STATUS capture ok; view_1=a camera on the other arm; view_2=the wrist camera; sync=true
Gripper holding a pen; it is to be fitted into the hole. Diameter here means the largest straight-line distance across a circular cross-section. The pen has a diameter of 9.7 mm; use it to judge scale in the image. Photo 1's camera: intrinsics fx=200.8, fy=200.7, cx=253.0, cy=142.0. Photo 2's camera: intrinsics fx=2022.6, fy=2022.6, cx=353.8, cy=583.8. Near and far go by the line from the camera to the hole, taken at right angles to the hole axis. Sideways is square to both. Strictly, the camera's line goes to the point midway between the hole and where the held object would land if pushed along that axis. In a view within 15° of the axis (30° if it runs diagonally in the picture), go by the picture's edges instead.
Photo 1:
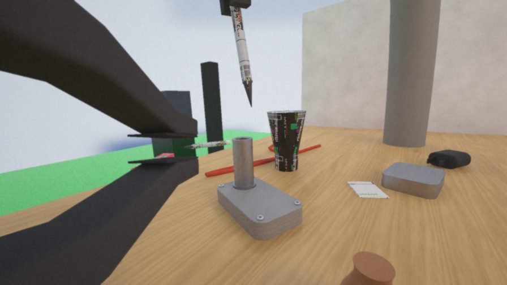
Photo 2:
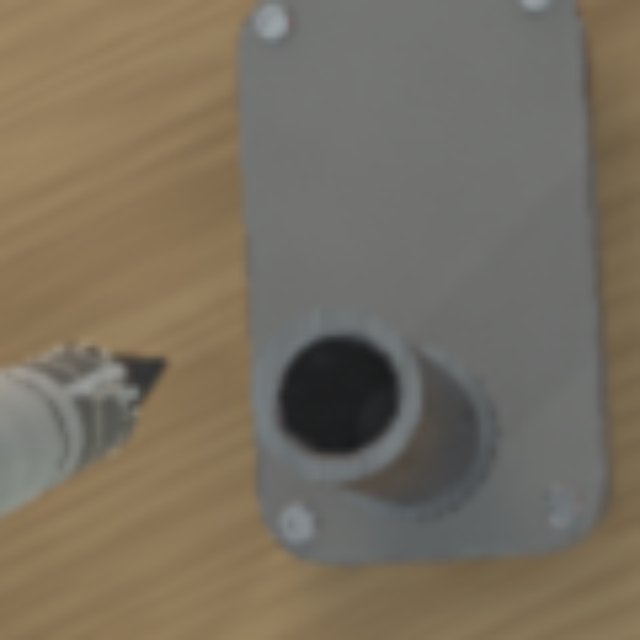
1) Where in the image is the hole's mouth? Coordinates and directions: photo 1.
(242, 138)
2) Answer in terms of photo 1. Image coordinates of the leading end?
(251, 107)
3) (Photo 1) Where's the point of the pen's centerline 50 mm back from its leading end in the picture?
(242, 53)
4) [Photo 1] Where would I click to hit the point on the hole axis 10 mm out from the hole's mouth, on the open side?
(241, 127)
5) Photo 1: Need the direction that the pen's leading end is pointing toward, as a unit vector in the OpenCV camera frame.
[0.16, 0.99, -0.03]
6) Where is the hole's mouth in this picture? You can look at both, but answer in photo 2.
(335, 395)
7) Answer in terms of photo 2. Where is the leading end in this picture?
(162, 363)
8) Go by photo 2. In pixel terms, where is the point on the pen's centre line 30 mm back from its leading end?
(53, 416)
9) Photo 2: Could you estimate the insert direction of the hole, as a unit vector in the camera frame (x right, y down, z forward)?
[0.20, 0.02, 0.98]
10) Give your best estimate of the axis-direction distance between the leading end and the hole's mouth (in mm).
27.2 mm
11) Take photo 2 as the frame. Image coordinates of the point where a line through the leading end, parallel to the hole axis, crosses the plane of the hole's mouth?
(237, 396)
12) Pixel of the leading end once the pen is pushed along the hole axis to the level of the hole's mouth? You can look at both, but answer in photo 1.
(252, 136)
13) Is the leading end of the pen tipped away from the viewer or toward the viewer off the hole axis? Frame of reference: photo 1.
toward
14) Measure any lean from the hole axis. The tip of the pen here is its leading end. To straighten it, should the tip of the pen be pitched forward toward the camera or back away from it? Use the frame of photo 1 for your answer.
The tip should be pitched back away from the camera.
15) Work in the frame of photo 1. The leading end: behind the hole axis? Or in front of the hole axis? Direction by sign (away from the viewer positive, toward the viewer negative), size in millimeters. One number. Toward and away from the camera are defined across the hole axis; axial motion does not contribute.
+4.8
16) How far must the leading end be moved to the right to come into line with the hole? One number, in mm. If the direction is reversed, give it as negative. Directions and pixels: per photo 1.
-9.6
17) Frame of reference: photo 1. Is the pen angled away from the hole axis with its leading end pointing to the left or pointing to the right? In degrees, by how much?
right, 6.6 degrees
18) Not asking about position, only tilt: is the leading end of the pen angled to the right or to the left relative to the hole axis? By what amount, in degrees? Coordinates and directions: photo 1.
right, 6.6 degrees
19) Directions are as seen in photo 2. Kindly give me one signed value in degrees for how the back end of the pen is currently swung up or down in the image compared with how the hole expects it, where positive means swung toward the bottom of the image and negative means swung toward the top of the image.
+13.9°
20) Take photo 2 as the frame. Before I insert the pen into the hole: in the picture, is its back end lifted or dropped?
Dropped
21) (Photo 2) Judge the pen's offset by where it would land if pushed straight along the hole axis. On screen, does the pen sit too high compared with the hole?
No
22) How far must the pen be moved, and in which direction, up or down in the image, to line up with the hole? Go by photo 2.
4.6 mm up
